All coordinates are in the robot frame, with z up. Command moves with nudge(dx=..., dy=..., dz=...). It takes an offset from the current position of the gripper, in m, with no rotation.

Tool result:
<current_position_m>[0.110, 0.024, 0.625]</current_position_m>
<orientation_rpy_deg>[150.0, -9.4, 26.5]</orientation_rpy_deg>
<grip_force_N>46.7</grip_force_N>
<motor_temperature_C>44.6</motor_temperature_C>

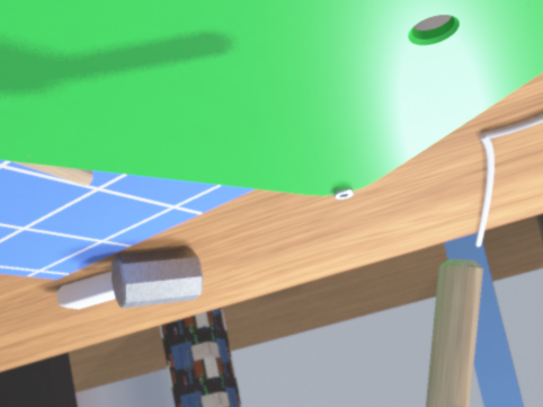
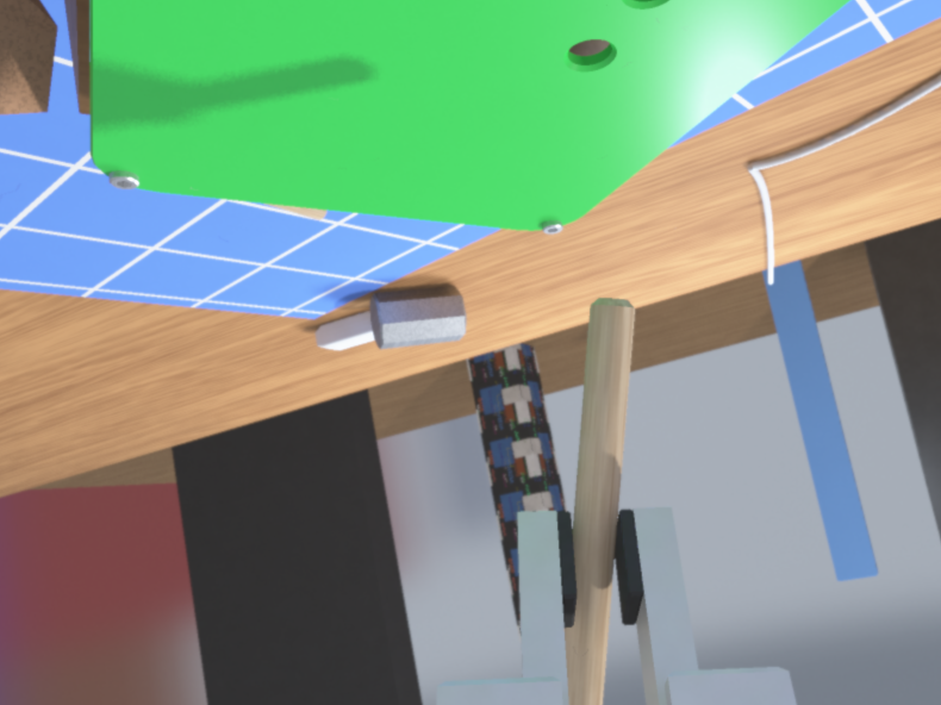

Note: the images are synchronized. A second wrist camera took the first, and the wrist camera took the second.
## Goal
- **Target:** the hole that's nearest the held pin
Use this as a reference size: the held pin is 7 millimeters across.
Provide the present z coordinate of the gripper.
0.625
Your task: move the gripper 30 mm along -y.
nudge(dx=0.000, dy=-0.030, dz=0.000)
